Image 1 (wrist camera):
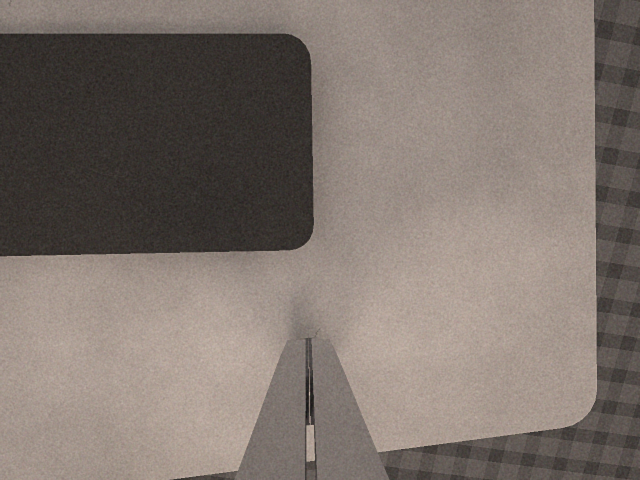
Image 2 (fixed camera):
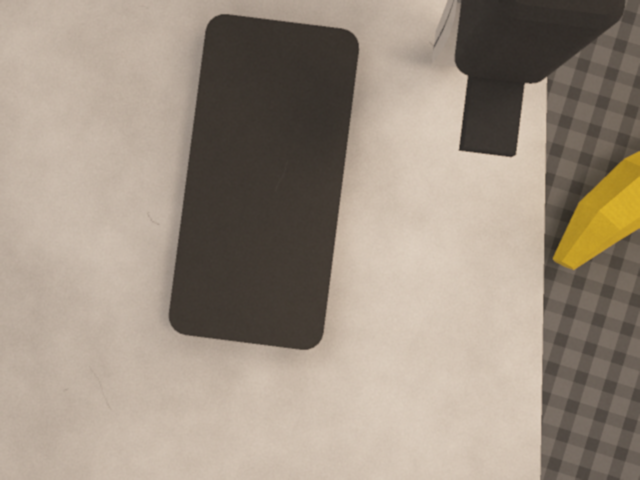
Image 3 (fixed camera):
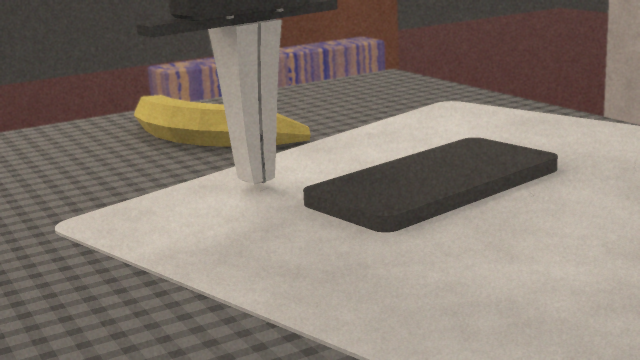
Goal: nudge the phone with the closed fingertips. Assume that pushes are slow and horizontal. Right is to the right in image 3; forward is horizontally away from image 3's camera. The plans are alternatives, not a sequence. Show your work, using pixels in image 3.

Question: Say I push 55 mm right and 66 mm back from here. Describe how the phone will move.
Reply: Center of mass: [435, 178]
Path: [256, 180] to [352, 212]
Looking along the push, its line passes 71 mm right of the center of mass.
Pushing on the right turns it counterclockwise.
Answer: It slides, and turns counterclockwise by about 25° (seen from above).

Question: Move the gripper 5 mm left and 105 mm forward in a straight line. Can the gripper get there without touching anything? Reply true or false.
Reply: Path of the gripper's tip: [256, 180] to [259, 136]
Height above the table: 5 mm to 5 mm
After 79 mm, a finger hits the banana at [261, 132].
Answer: false

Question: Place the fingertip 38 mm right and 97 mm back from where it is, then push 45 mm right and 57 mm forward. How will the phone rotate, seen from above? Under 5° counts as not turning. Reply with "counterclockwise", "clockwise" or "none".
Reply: Center of mass: [435, 178]
Path: [320, 236] to [403, 194]
The line of the push goes through the center of mass.
That leaves almost no lever to turn it.
Answer: none

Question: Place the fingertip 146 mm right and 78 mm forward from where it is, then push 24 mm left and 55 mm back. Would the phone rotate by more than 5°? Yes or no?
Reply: Center of mass: [435, 178]
Path: [479, 135] to [457, 159]
Looking along the push, its line passes 2 mm left of the center of mass.
That leaves almost no lever to turn it.
Answer: No

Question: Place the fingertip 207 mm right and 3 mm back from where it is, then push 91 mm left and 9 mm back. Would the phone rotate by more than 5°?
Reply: Center of mass: [435, 178]
Path: [607, 164] to [456, 176]
The line of the push goes through the center of mass.
The fingertip meets that side 56° from head-on, so it slides along it, and the force ends up right of the center of mass.
That turns it counterclockwise.
Answer: Yes.
